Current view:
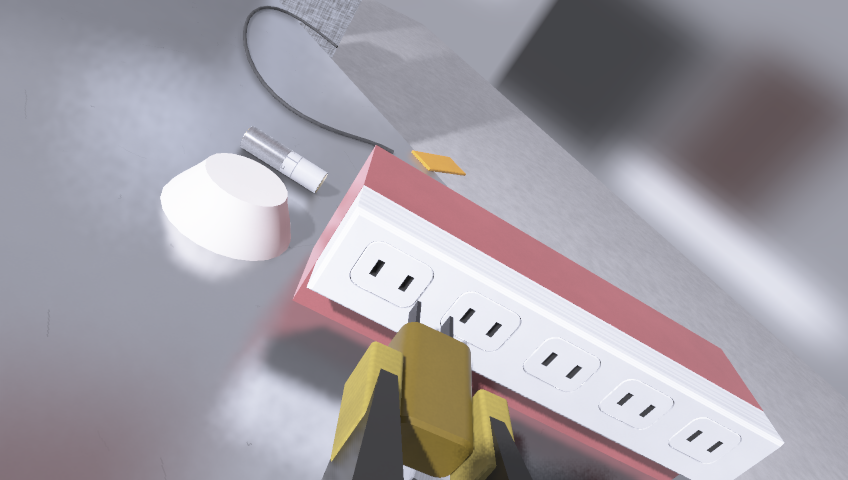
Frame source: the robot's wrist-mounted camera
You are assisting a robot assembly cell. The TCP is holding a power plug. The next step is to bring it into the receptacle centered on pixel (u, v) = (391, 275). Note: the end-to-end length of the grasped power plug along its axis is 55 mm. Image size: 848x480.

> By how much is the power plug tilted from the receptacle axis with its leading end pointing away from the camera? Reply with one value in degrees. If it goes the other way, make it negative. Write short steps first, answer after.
If it were straight, the power plug would be seen about 37° from end-on
It's seen about 40° from end-on
Its rear end leans 40 - 37 = 3° away from the camera, so its leading end points towards the camera
So: -3
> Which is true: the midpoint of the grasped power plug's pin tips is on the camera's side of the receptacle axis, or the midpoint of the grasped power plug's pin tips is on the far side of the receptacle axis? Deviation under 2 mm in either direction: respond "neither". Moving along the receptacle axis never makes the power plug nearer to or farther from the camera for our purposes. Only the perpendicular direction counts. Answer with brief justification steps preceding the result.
Leading end at (431, 314), receptacle at (391, 275)
Gap along the axis ≈ 20.6 mm
Pushed straight in, it lands at (432, 281)
Its miss has a component of 2.0 px away from the camera
Scale that way ≈ 2.2 px/mm
Offset = 2.0 / 2.2 = 0.9 mm
So: neither
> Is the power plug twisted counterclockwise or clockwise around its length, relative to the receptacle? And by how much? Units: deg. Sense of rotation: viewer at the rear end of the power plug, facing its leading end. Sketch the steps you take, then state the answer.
Across its leading end, its midline runs from (413, 305) to (448, 322)
Matched to the receptacle, that would run from (413, 305) to (448, 323)
So it's rolled about 2° counterclockwise
So: 2° counterclockwise
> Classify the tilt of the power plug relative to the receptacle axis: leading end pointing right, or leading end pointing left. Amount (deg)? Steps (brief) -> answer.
Leading end at (431, 314)
50 mm back along its center line: (423, 434)
If it were straight, that would be at (428, 428)
The difference has a component of 4.5 px left
At about 3.74 px/mm, that's 4.5 / 3.74 = 1.2 mm
Its rear end leans asin(1.2 / 50) = 1° that way, so its leading end points right
So: 1° right
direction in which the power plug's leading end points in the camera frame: [0.06, -0.53, 0.84]
